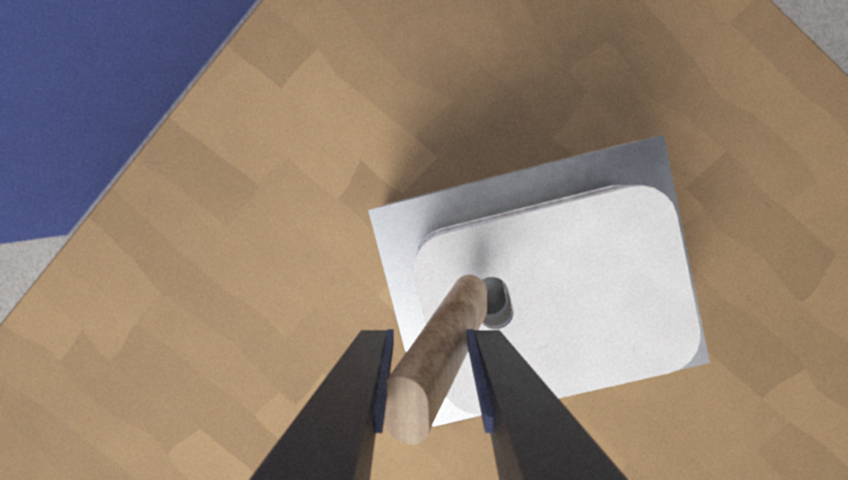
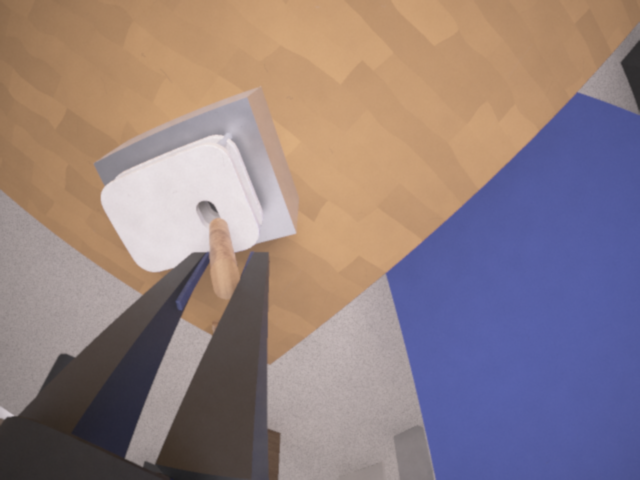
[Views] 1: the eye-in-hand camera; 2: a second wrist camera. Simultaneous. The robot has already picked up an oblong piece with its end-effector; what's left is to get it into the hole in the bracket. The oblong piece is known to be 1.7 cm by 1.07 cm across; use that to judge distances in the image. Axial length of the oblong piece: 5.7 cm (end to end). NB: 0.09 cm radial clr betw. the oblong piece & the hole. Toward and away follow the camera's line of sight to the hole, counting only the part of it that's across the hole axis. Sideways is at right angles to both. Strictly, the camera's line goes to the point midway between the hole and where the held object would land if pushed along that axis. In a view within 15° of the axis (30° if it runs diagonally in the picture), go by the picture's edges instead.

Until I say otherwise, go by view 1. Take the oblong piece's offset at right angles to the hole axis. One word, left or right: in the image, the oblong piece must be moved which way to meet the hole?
right
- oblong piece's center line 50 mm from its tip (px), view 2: (224, 271)

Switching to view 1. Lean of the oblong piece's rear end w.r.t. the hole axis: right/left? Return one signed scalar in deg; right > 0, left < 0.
-18

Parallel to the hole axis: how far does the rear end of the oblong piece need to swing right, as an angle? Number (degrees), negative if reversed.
+18

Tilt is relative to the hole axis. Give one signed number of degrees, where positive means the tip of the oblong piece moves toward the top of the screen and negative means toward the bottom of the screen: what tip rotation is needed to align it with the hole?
-12

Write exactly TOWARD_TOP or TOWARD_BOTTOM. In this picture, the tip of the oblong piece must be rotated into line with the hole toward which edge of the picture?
TOWARD_BOTTOM

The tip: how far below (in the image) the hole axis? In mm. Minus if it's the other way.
-4.5

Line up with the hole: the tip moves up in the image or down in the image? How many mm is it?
down, 4.5 mm
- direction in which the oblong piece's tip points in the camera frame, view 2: [-0.32, -0.32, 0.89]
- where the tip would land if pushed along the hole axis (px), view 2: (224, 221)

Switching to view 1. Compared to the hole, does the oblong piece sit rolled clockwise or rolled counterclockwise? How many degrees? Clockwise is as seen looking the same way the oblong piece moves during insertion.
clockwise, 14 degrees

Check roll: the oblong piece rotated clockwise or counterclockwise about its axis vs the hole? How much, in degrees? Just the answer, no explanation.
clockwise, 14 degrees
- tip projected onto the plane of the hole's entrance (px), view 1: (467, 290)
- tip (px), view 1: (470, 299)
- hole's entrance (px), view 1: (493, 303)
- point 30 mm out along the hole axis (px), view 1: (505, 329)
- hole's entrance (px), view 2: (208, 215)
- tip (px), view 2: (219, 233)
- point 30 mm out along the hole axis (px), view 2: (193, 244)
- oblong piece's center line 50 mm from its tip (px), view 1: (416, 390)

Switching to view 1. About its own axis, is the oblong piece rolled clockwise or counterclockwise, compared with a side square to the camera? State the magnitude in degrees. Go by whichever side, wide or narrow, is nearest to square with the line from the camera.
counterclockwise, 27 degrees
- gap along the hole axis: 12.9 mm
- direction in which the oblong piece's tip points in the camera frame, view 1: [0.33, -0.30, 0.89]

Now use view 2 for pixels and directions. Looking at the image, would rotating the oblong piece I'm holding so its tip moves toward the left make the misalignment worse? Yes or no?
Yes

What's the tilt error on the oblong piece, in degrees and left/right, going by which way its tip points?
8° left
